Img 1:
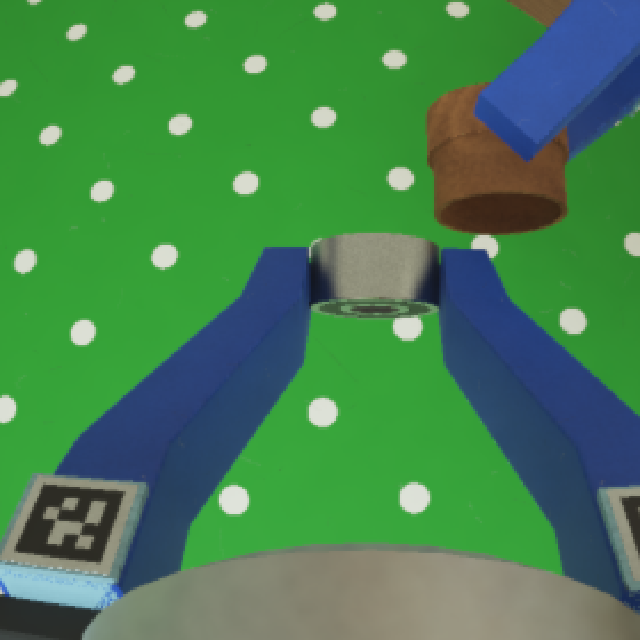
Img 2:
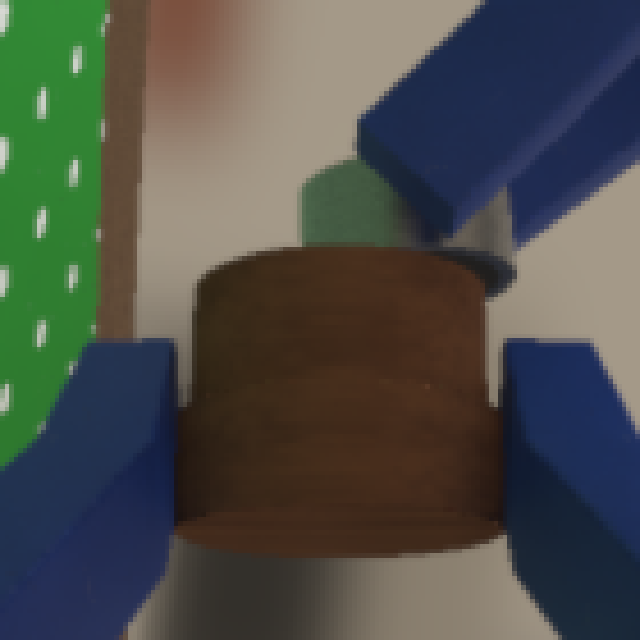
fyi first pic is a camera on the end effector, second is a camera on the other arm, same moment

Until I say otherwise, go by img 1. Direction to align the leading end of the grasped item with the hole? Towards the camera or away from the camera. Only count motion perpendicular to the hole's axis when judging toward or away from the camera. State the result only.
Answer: away
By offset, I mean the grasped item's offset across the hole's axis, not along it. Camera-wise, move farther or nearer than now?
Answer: Farther
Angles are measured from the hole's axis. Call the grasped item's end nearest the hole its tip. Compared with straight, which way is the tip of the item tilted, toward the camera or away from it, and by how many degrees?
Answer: Toward the camera, 3°
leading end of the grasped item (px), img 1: (375, 249)
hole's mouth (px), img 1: (501, 215)
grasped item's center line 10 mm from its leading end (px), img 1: (374, 294)
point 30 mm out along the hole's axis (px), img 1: (505, 338)
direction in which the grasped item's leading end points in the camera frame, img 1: [0.01, -0.98, 0.19]
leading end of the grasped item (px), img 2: (409, 283)
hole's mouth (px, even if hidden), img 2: (339, 296)
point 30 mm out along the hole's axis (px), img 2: (339, 56)
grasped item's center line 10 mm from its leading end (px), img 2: (404, 214)
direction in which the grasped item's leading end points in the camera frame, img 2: [0.05, 0.96, -0.26]
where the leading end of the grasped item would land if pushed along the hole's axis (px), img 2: (411, 370)
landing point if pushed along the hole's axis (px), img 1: (375, 199)
